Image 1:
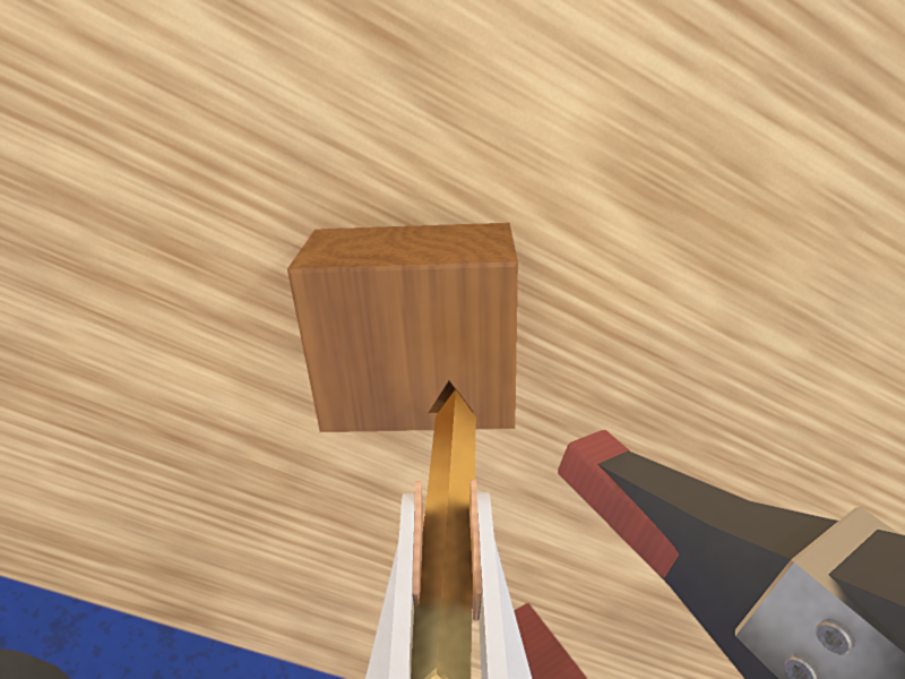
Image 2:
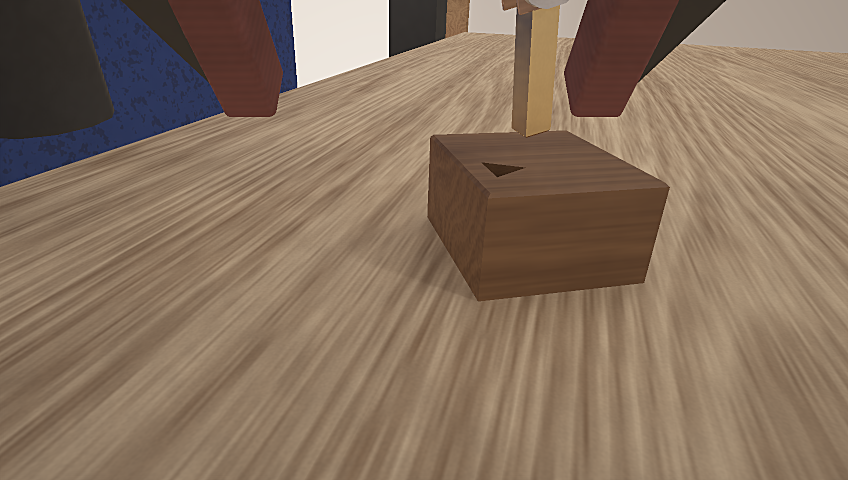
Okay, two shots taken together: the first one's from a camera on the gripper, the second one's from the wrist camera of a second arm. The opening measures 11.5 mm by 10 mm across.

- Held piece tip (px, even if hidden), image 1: (455, 406)
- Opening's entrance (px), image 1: (450, 402)
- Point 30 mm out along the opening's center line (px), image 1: (446, 490)
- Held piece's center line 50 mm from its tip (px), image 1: (441, 617)
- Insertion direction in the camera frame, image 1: [0.02, -0.50, 0.87]
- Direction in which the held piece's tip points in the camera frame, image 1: [0.05, -0.55, 0.83]
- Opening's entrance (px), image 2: (501, 168)
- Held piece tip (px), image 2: (529, 133)
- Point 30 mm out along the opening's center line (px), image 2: (515, 37)
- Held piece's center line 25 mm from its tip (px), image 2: (535, 17)
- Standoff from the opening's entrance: 9 mm
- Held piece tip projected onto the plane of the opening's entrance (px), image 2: (524, 170)
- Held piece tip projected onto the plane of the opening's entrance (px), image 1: (456, 383)

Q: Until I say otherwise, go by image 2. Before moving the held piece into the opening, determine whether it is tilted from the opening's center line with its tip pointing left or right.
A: Right

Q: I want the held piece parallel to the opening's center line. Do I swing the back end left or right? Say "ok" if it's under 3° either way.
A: Right

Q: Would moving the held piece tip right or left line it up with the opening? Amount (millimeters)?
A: Left, 6 mm

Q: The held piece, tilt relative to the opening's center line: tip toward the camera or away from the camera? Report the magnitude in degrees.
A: Toward, 0.1°
